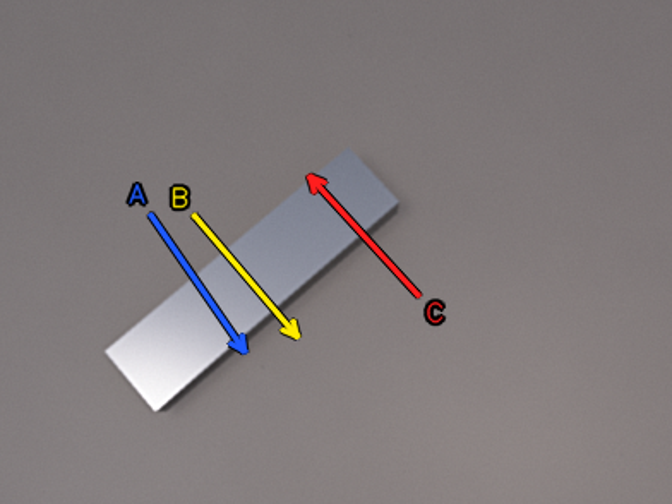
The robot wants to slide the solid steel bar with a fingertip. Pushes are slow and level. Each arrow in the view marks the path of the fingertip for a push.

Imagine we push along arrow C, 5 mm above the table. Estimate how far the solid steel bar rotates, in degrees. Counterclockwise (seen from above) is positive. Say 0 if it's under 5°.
30
